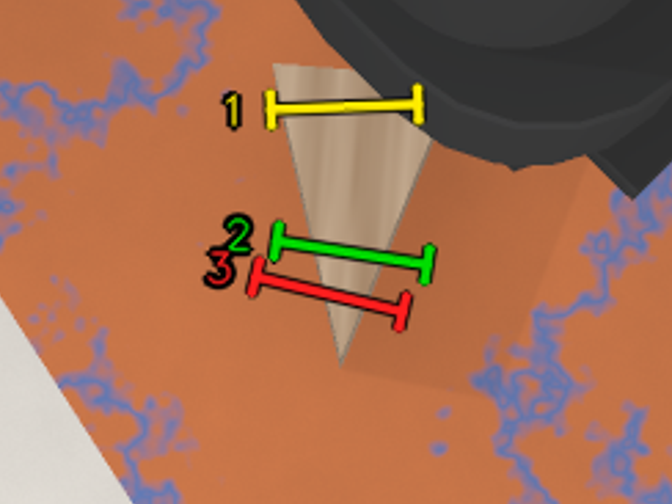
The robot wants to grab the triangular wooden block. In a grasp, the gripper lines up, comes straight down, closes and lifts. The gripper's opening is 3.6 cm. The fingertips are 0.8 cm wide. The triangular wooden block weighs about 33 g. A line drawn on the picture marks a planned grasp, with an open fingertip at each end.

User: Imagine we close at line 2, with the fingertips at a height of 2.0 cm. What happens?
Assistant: It's held firmly, and lifts cleanly.
